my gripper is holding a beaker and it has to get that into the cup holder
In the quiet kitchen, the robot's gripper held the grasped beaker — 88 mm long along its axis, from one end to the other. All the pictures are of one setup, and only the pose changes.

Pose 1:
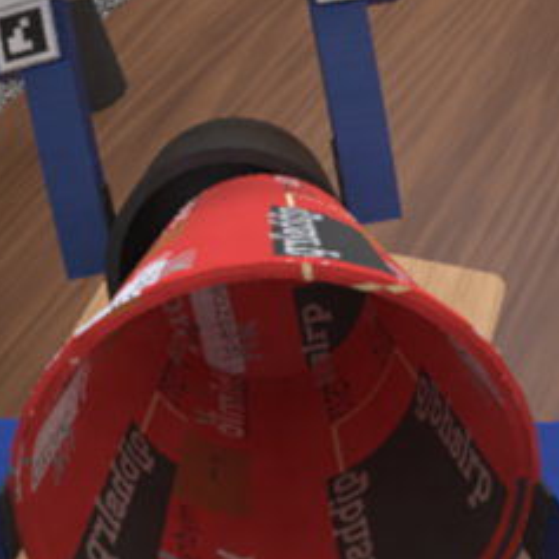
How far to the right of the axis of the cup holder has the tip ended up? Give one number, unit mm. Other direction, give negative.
7.5
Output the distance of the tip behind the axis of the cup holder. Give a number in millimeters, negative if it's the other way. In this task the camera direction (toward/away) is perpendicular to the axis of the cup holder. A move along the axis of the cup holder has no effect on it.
-0.3
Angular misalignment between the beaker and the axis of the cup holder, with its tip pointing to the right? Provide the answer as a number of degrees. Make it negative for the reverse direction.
0
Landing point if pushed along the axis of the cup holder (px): (263, 273)

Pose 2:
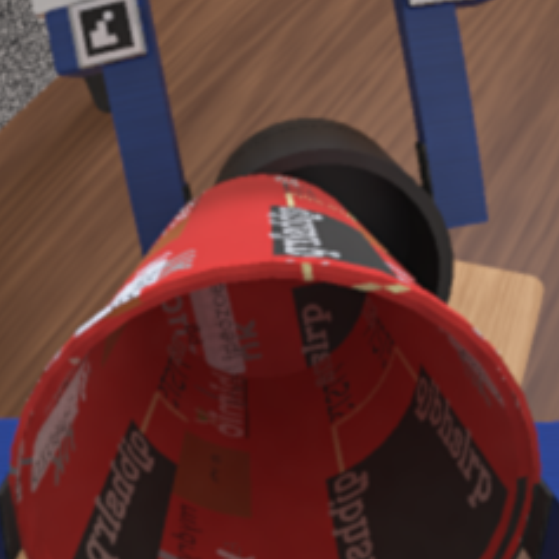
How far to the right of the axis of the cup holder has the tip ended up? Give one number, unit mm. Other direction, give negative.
-14.7
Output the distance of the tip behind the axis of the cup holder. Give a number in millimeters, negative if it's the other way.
-2.7
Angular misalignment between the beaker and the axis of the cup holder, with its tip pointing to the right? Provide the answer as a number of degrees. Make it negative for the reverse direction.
0
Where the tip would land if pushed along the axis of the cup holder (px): (263, 278)

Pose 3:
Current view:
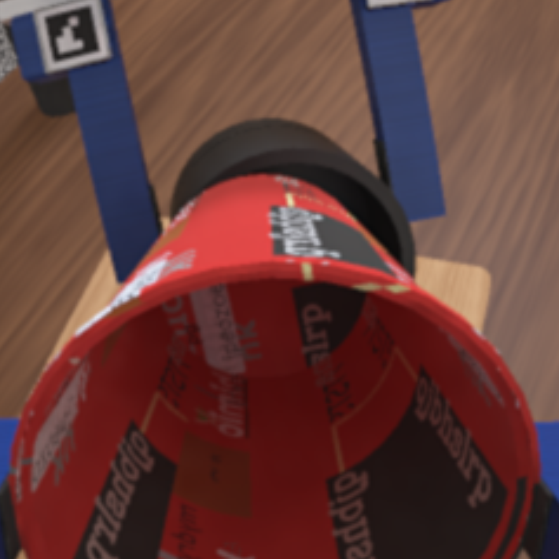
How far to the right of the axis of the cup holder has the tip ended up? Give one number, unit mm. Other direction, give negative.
-7.4
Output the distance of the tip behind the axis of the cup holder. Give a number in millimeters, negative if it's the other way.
-3.7
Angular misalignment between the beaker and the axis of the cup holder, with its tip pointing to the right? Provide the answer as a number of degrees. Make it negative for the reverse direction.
5
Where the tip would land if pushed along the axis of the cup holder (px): (260, 271)

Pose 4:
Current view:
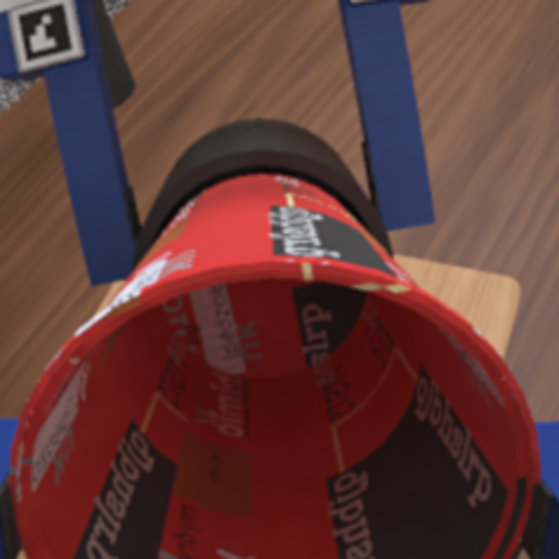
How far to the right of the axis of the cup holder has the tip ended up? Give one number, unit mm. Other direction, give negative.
0.0
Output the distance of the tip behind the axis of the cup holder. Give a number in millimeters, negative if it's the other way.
0.0
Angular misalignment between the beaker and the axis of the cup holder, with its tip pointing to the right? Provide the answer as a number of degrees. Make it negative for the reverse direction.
0
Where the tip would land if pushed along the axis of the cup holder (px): (263, 281)

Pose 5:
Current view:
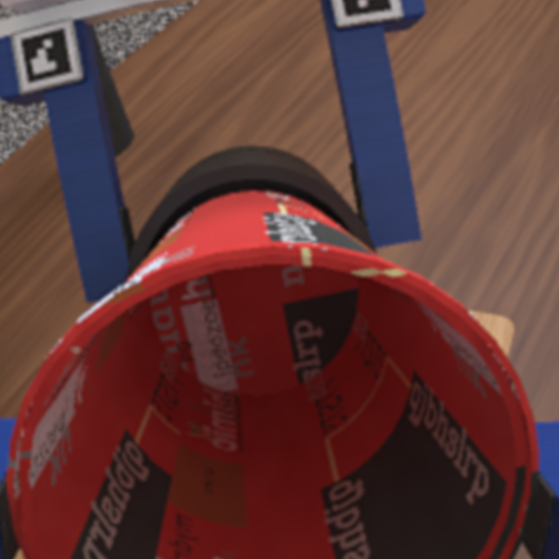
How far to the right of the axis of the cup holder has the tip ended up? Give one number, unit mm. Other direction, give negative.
0.2
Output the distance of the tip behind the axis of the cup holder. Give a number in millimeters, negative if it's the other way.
0.1
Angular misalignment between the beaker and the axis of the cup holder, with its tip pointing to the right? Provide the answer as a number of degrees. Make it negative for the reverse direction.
-1
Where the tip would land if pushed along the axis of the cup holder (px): (254, 293)

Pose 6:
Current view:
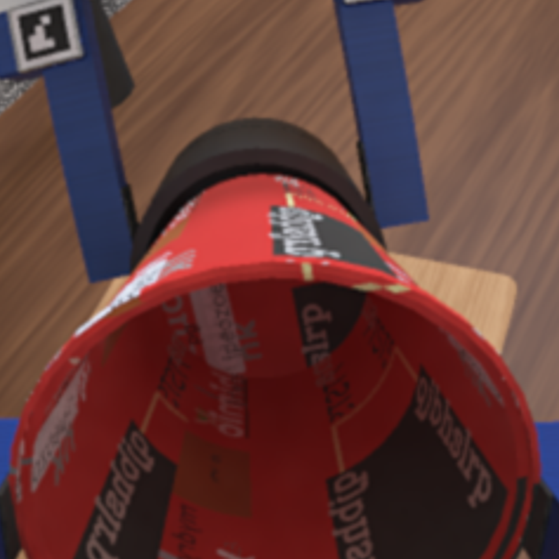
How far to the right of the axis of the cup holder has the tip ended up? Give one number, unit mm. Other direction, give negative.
1.0
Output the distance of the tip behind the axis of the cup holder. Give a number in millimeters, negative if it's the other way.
0.0
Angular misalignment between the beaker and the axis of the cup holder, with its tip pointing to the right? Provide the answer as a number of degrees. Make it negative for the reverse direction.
0
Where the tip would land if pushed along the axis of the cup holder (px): (263, 277)

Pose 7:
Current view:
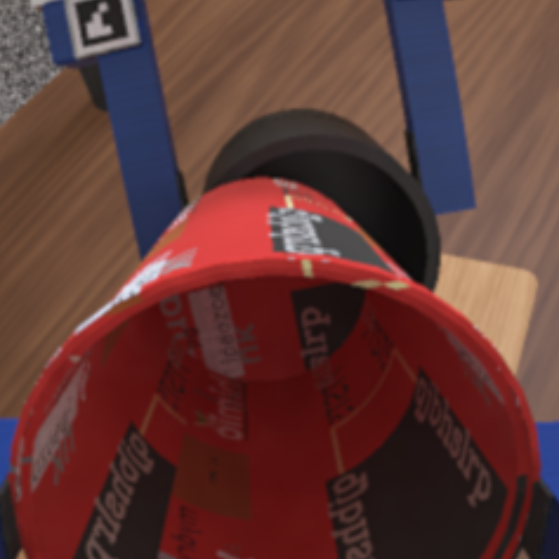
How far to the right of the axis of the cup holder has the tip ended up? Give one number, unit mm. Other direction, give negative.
-13.4
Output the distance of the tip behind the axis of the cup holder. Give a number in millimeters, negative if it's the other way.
1.0
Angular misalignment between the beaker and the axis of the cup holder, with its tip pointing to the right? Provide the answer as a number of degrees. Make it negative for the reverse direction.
0
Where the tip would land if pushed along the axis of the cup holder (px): (261, 274)

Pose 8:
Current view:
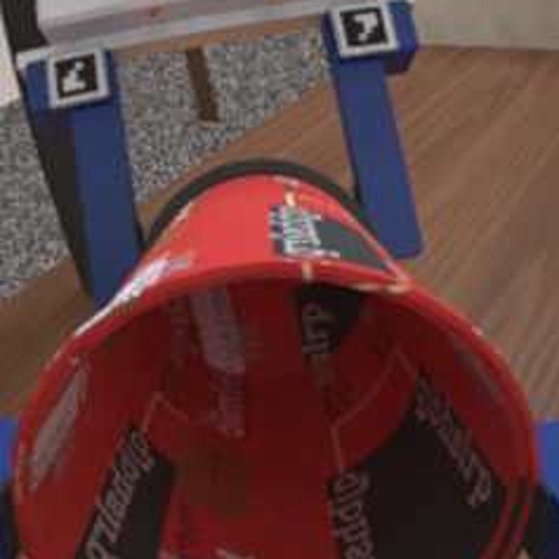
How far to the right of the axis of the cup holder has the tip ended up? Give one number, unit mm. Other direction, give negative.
0.0
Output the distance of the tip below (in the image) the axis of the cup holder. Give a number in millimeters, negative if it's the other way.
-0.1
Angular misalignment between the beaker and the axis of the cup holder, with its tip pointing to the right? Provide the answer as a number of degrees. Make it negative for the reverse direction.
0
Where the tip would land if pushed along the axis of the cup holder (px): (262, 282)
